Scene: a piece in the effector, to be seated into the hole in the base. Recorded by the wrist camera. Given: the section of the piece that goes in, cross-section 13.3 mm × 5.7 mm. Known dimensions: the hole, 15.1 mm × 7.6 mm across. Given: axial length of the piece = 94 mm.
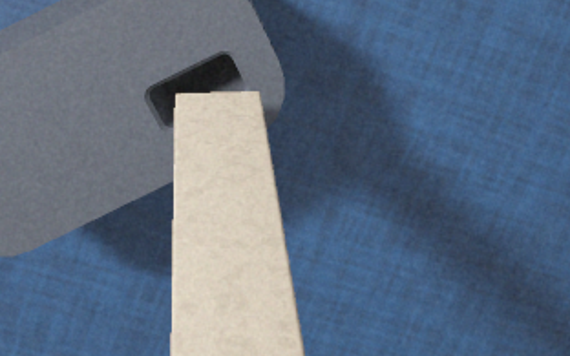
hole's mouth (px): (197, 92)
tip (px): (218, 108)
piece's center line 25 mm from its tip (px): (225, 198)
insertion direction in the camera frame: [-0.08, -0.26, 0.96]
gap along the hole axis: 7.7 mm
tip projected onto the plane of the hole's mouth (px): (216, 94)
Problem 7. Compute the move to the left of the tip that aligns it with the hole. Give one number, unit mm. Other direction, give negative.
3.0
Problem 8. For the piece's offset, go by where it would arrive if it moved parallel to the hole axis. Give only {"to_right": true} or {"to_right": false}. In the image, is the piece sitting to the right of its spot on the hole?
{"to_right": true}
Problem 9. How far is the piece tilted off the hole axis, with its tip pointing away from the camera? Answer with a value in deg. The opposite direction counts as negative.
-11
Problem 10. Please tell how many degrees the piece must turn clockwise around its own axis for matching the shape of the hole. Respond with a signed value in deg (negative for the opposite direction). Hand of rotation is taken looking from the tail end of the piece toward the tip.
-25
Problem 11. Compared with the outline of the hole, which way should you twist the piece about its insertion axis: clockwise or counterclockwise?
Twist it counterclockwise.
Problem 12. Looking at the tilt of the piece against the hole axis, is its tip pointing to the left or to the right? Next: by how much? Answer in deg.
right, 1 degree
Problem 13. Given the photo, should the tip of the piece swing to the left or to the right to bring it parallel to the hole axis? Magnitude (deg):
left, 1 degree
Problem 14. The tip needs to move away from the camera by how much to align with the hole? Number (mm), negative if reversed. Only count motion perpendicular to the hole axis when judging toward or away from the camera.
-0.7
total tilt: 11 degrees
